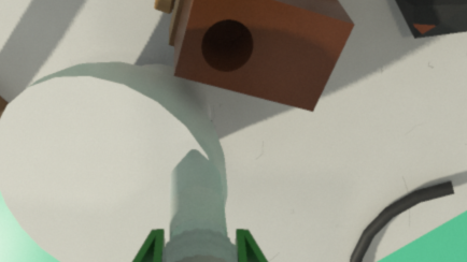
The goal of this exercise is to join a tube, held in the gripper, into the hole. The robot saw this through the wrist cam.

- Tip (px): (194, 154)
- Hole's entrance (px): (227, 46)
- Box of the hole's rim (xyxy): [201, 19, 253, 71]
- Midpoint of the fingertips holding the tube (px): (200, 238)
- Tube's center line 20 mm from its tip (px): (196, 194)
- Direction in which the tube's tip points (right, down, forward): [-0.04, -0.71, 0.71]
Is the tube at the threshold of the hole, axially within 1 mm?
No
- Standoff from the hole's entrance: 25.8 mm
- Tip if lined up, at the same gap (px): (233, 83)
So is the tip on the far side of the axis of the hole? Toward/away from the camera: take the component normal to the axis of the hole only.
Yes
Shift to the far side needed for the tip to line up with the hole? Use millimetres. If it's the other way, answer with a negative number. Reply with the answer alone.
-21.3
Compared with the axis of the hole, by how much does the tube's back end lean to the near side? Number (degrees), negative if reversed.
-0.8
